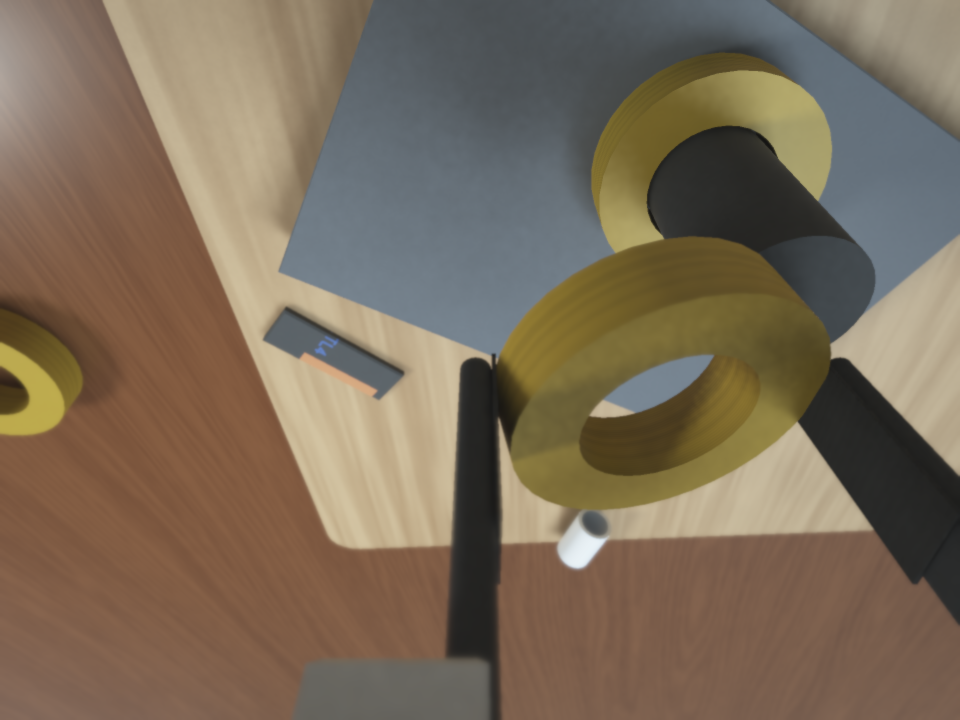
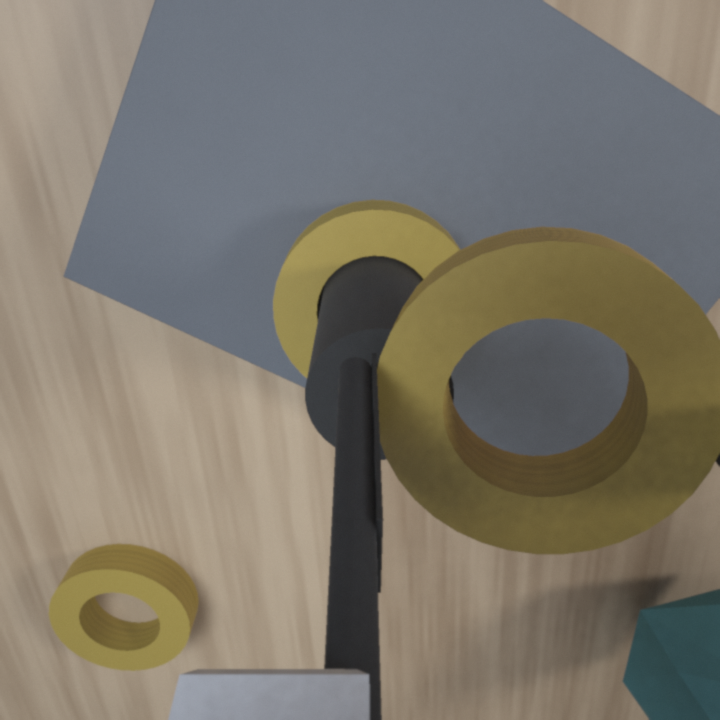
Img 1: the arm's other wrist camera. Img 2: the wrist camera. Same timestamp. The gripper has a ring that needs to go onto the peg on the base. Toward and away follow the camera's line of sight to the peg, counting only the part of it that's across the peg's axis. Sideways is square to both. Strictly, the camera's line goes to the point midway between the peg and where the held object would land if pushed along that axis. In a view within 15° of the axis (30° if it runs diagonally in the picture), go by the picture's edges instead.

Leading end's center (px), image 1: [637, 362]
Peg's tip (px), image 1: [788, 306]
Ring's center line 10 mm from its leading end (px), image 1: [663, 410]
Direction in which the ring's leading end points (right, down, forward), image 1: [-0.20, -0.70, 0.68]
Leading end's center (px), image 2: [535, 379]
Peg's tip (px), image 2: [379, 397]
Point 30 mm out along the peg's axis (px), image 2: [384, 512]
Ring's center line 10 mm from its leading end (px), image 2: [540, 406]
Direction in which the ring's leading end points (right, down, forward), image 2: [0.20, -0.35, 0.92]
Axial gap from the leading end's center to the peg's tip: 5.9 mm
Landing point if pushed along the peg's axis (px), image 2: [526, 363]
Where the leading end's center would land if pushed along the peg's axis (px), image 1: [630, 338]
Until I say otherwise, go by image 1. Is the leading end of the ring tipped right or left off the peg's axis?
Left
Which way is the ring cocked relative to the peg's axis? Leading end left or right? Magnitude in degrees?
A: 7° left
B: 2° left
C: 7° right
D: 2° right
A
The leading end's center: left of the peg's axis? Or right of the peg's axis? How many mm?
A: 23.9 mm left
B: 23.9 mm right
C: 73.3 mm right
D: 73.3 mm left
A
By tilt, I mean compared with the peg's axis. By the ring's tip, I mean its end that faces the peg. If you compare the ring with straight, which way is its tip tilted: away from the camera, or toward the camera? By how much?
Toward the camera, 9 degrees
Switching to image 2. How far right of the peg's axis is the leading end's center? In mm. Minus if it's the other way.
+25.0
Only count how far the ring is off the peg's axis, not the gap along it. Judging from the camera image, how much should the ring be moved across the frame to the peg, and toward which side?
25.0 mm toward the left
